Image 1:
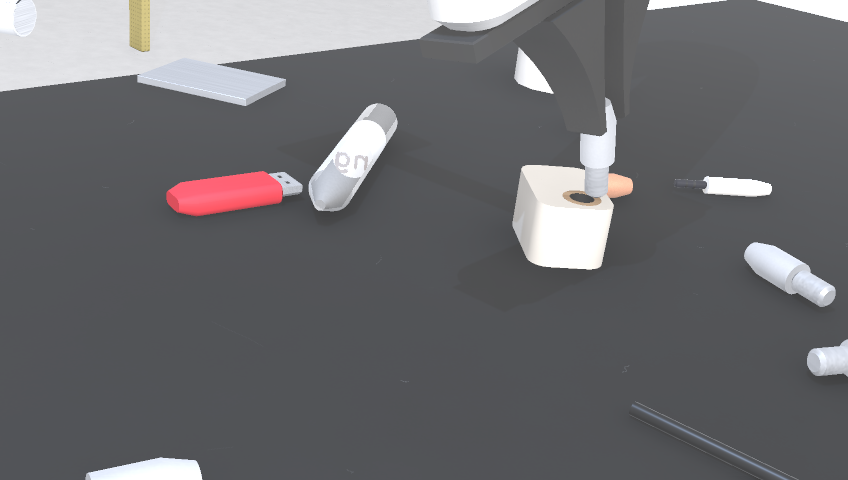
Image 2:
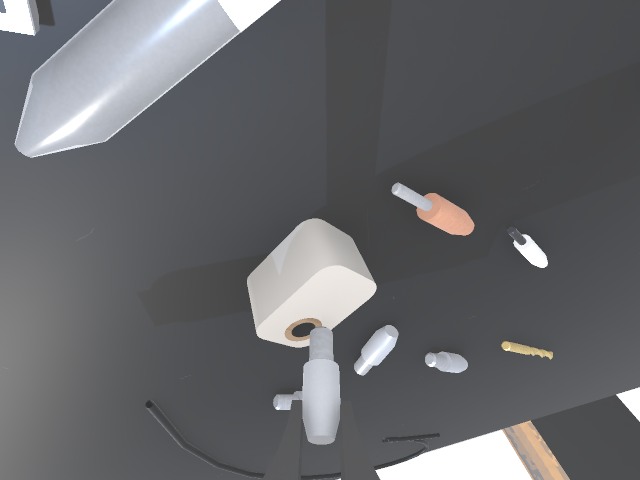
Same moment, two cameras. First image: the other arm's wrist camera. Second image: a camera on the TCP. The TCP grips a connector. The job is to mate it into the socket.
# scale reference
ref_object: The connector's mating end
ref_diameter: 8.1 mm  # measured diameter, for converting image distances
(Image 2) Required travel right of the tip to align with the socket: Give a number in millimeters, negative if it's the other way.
-5.8
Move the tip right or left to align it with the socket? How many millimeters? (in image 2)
5.8 mm left
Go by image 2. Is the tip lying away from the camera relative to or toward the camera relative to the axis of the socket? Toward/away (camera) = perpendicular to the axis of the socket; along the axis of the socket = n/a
Away
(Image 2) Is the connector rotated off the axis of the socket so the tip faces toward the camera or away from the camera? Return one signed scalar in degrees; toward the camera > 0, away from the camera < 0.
-3.0
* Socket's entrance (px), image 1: (581, 198)
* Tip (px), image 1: (596, 193)
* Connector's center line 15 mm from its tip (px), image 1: (597, 156)
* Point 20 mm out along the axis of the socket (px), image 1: (592, 143)
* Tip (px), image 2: (321, 330)
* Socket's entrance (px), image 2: (303, 329)
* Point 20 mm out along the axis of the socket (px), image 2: (319, 383)
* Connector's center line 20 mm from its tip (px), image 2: (321, 385)
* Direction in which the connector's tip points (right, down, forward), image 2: [0.02, -0.70, 0.72]
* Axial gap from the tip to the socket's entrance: 0.9 mm
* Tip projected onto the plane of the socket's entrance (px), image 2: (320, 328)
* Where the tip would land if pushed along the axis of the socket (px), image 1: (595, 195)
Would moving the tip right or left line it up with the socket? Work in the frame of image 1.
Left
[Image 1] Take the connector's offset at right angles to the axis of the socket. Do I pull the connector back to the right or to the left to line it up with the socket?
left
